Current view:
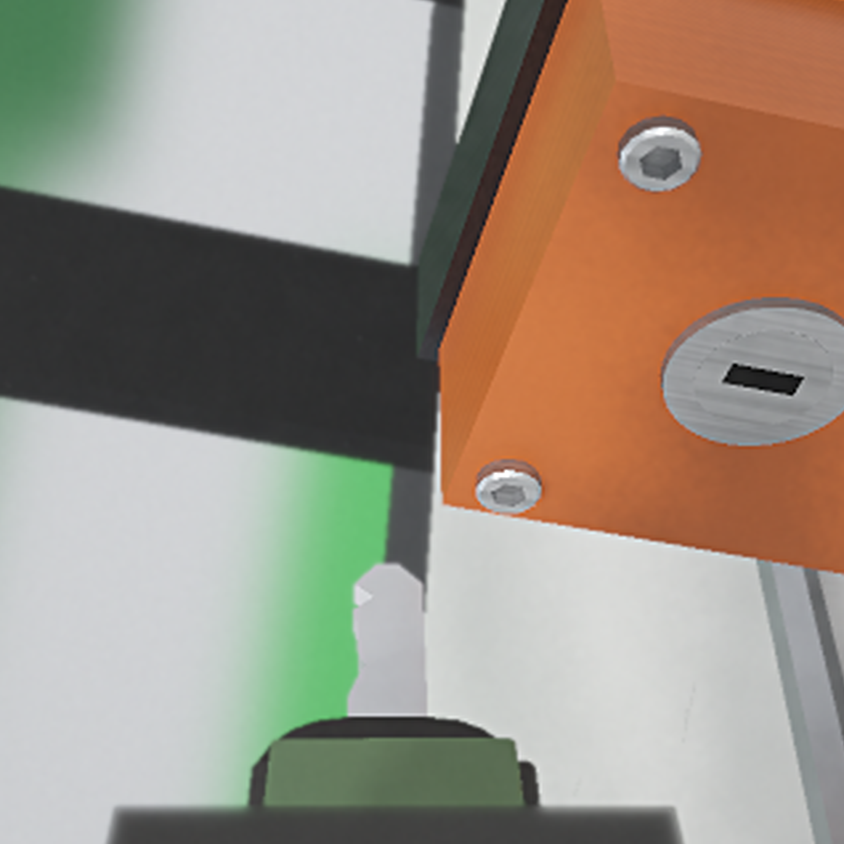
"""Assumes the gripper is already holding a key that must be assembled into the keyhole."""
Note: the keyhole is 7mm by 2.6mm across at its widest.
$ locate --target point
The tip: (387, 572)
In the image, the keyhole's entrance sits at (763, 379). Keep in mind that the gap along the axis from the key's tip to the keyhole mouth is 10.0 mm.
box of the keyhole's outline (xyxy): [721, 363, 804, 395]
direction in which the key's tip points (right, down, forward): [0.01, -0.41, 0.91]
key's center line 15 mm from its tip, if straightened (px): (383, 716)
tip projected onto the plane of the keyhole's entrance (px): (389, 490)
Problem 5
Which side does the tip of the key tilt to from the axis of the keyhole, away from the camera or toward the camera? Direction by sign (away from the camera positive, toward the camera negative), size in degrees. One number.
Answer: +15.0
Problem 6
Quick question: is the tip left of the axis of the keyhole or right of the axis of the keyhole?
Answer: left
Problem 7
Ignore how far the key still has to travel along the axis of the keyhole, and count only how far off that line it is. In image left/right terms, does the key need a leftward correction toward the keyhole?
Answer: No
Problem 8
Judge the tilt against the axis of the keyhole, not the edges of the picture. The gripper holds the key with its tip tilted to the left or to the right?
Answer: The tip is tilted to the left.
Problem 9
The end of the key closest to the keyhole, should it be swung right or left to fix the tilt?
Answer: It should be swung right.
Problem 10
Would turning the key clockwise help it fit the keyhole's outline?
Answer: Yes.
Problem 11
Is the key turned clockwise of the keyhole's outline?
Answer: No.
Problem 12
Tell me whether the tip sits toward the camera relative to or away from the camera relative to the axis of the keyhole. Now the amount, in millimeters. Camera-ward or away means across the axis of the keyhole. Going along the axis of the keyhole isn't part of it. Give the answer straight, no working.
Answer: 11.5 mm away
